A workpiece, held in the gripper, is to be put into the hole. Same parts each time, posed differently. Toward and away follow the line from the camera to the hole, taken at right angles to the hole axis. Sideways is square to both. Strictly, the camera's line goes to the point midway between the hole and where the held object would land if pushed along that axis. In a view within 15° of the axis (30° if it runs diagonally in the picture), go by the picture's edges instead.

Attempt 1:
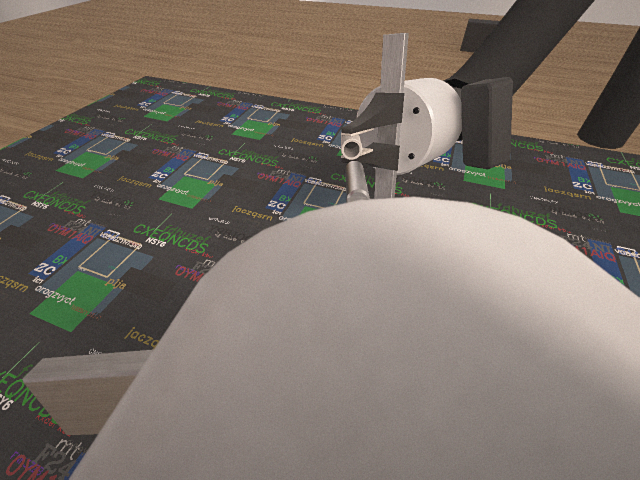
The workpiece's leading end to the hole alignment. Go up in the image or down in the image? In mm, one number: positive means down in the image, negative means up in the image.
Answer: 0.0

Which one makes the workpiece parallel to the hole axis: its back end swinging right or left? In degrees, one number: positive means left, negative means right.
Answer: 0

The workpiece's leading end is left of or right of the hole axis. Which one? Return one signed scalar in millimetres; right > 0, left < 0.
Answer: 0.0

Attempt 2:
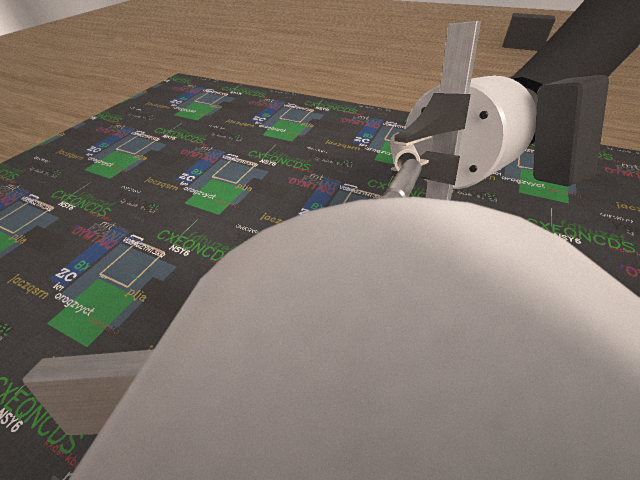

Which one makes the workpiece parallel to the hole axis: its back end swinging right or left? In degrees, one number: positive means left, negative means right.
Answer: -13

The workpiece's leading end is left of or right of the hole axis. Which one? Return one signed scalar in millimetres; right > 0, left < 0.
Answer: 1.4

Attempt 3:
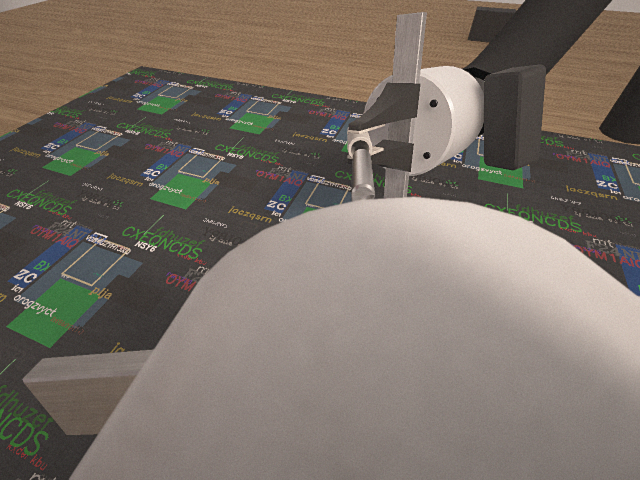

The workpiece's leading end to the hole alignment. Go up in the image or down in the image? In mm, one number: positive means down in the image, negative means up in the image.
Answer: -0.1

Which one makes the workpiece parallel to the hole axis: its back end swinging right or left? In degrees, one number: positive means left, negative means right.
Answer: -1

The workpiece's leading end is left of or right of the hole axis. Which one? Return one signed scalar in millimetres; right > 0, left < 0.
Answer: 0.1

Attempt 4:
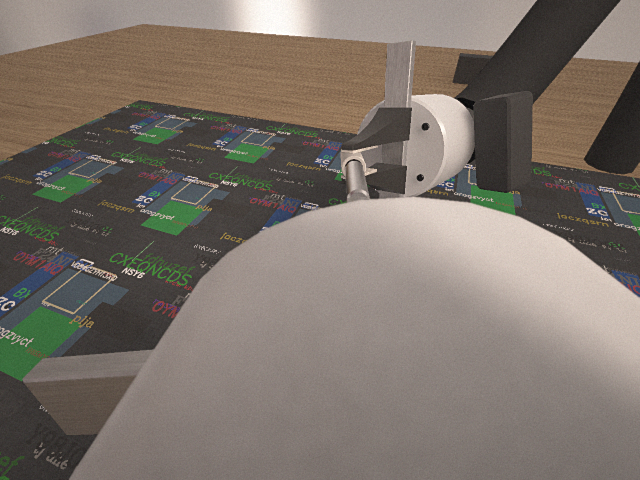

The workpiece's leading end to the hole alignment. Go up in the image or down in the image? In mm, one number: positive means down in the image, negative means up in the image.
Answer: 1.4

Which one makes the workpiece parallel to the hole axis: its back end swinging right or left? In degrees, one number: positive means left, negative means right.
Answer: 0

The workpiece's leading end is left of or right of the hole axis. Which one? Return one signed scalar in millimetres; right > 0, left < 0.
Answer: -0.3

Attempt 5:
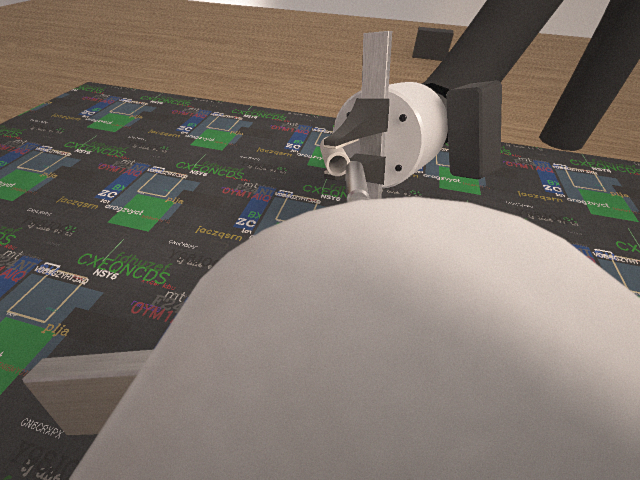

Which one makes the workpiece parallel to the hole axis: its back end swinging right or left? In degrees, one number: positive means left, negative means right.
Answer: -6

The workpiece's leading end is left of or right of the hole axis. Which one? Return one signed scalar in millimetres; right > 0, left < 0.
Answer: 6.6

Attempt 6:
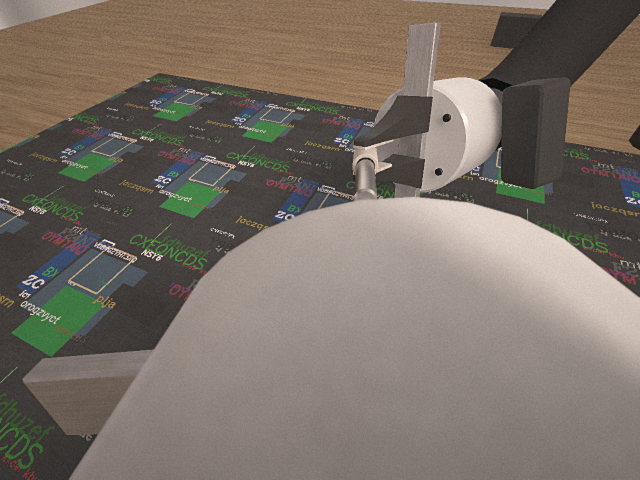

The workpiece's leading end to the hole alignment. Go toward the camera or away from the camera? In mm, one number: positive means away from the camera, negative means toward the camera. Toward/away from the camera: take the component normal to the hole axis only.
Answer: 0.0

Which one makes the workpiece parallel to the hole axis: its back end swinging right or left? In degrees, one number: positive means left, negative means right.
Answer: 0

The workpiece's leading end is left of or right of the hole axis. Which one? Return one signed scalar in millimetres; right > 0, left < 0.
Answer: 0.0

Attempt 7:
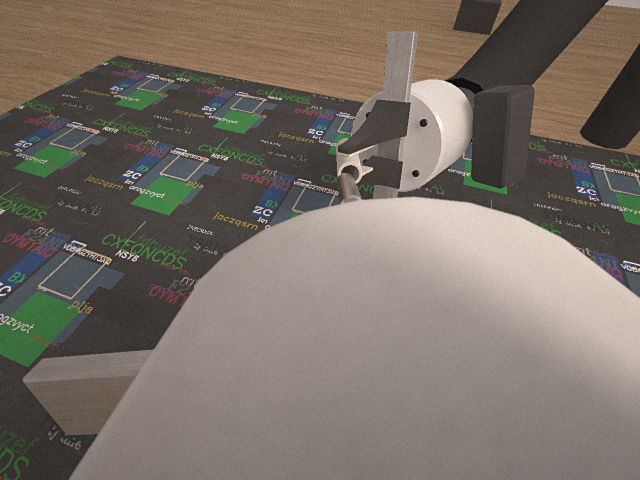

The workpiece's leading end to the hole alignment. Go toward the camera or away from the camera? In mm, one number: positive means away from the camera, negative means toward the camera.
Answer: -1.3

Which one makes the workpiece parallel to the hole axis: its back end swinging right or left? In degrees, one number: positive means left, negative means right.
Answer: 2

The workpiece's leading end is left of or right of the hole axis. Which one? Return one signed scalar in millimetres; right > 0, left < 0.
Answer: -3.0

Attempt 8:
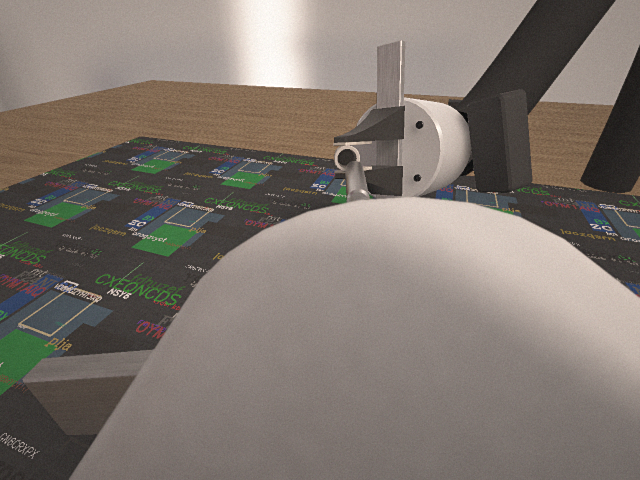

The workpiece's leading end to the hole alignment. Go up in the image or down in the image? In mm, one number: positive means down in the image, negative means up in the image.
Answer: -5.3

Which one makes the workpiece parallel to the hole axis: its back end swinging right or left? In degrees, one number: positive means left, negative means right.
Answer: -1

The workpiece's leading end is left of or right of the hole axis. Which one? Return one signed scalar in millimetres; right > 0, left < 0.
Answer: 3.9
